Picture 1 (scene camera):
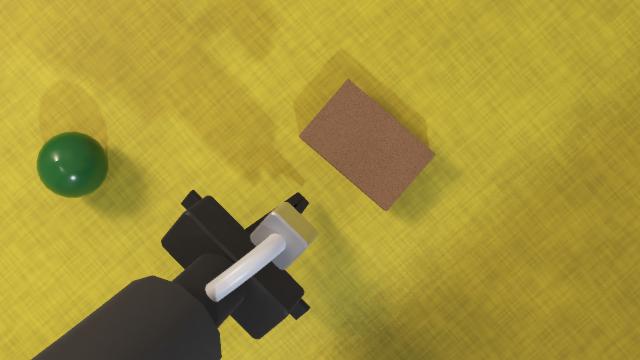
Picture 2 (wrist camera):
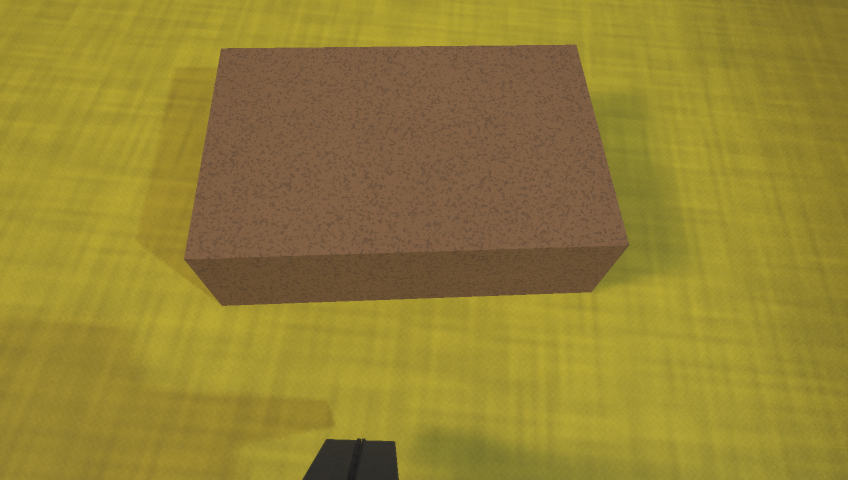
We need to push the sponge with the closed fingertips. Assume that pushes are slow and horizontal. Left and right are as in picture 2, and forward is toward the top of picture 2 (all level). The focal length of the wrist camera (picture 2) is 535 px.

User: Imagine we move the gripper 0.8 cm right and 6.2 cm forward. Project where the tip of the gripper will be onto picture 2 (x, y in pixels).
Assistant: (401, 212)

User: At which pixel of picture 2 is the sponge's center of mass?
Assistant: (406, 170)

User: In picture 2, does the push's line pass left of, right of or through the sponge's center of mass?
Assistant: Through it

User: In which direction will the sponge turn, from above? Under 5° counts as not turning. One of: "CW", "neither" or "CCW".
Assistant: neither

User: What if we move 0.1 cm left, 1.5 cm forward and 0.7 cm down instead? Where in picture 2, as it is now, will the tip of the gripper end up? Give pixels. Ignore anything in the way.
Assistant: (362, 387)

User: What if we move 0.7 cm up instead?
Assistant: (358, 441)

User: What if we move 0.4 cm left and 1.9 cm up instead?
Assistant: (335, 435)
